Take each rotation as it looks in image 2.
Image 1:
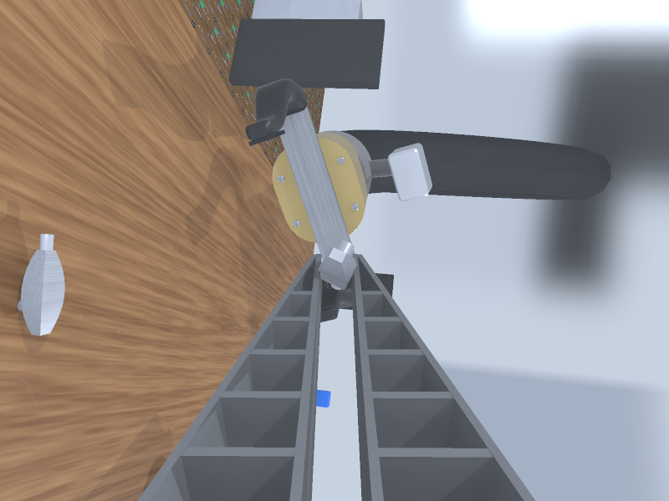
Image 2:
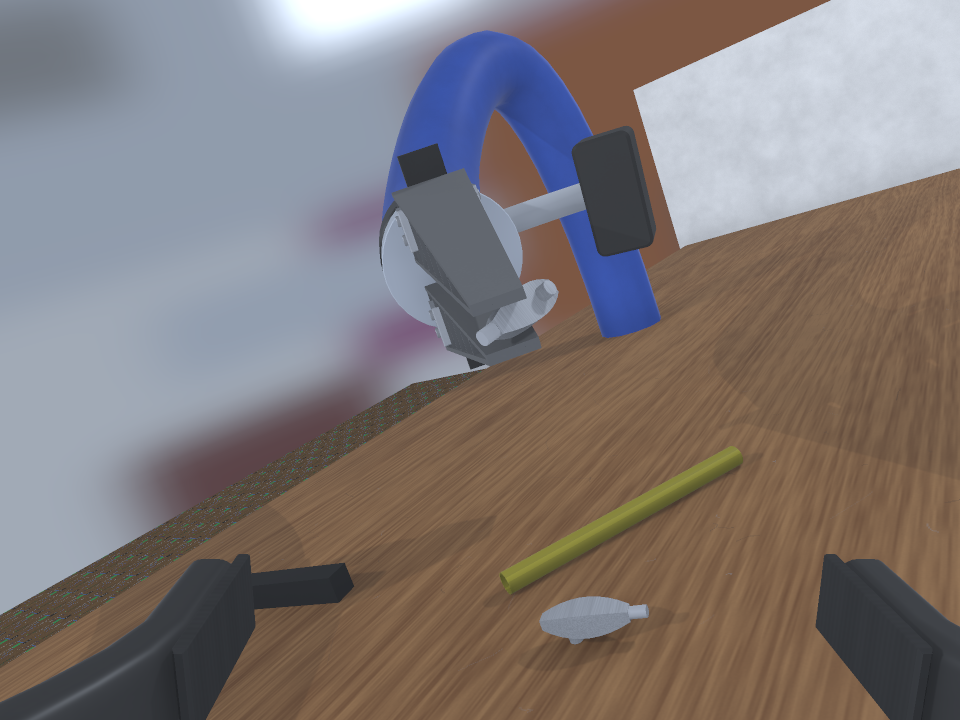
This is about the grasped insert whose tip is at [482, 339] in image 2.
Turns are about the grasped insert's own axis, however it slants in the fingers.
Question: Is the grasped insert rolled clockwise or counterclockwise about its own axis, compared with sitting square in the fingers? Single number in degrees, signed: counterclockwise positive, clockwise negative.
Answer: 27
